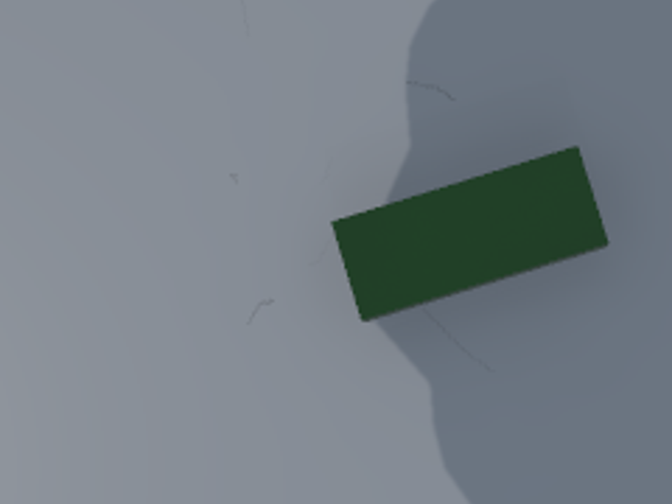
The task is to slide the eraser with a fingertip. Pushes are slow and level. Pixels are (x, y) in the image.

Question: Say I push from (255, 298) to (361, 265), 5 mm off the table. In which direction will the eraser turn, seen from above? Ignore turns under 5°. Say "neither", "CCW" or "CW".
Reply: neither
